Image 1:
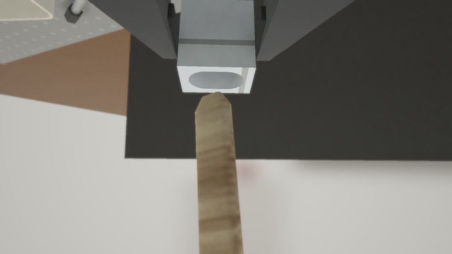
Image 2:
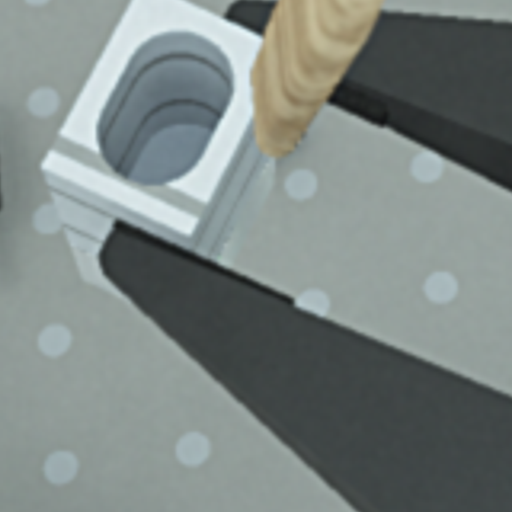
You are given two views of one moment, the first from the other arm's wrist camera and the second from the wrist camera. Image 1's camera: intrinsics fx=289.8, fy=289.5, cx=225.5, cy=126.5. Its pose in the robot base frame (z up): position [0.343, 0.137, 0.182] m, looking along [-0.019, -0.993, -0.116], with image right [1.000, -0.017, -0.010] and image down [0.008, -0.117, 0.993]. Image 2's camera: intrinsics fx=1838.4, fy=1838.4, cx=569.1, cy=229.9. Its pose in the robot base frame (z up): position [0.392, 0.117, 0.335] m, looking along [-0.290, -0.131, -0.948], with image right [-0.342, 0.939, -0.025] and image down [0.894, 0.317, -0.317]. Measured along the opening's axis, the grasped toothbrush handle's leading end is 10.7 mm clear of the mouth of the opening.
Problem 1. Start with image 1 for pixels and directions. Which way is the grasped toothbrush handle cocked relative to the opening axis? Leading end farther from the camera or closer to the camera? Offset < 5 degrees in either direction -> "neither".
farther

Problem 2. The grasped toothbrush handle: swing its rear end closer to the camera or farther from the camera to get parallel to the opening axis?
farther

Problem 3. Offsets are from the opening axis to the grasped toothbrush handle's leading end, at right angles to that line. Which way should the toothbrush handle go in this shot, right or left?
It should go right.

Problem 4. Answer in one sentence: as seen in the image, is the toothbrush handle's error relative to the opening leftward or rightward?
Its error is leftward.

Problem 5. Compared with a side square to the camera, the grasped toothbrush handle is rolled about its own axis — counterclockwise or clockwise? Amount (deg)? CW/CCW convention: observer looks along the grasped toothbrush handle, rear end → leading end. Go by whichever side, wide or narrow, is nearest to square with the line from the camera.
counterclockwise, 30 degrees

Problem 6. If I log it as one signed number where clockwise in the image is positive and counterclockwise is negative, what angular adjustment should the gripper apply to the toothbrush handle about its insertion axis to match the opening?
32°

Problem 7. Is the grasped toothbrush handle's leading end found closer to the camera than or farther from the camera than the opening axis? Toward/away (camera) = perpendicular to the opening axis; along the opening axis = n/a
closer

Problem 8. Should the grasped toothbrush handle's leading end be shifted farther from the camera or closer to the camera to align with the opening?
farther

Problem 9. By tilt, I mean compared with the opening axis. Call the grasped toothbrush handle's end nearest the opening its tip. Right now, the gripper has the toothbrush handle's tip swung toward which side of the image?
Left

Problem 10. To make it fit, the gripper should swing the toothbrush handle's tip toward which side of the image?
Right
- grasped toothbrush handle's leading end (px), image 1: (212, 96)
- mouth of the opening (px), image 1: (216, 80)
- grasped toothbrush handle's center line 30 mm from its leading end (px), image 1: (218, 210)
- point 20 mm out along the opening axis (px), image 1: (215, 141)
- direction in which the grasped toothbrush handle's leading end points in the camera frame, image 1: [-0.07, -0.90, 0.43]
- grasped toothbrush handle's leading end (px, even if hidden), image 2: (269, 114)
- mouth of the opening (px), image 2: (166, 106)
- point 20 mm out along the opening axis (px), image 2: (159, 45)
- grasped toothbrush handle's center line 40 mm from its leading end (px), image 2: (316, 22)
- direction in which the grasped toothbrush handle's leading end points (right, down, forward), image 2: [-0.25, 0.12, 0.96]
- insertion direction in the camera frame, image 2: [-0.18, 0.23, 0.96]
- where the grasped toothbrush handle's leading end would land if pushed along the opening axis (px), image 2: (267, 143)
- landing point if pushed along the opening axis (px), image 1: (212, 61)

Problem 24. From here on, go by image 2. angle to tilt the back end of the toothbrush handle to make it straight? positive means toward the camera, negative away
-6°

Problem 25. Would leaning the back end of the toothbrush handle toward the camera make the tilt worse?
Yes

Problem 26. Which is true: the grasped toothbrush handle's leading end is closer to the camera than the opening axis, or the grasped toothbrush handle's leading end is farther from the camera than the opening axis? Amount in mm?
closer, 4 mm

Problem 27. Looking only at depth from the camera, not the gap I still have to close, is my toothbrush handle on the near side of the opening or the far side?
It's on the near side.
